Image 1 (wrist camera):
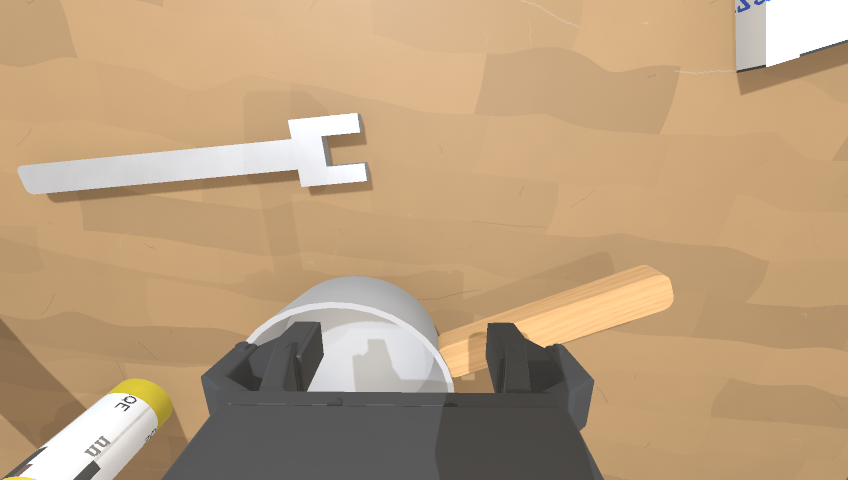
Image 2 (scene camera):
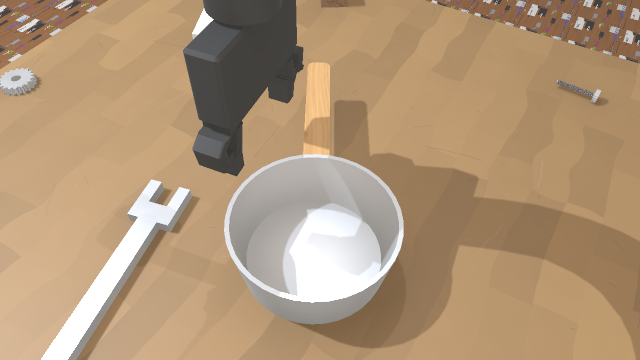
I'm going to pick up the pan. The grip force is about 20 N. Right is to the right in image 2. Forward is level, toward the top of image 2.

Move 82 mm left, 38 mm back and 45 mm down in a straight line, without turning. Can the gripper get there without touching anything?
Yes
